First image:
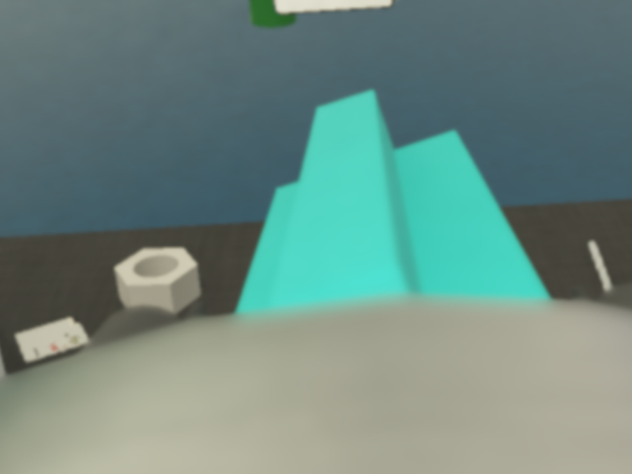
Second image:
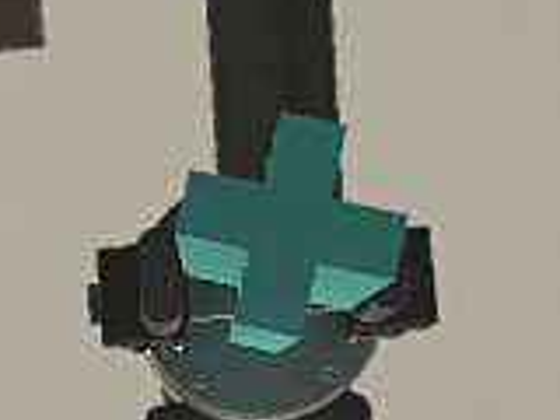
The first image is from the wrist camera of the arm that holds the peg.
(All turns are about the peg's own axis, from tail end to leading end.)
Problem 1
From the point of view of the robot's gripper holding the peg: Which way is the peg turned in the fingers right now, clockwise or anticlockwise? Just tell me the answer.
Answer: Anticlockwise

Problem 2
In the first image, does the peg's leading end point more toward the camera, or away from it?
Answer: Away

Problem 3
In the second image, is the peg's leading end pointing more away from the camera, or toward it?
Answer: Toward
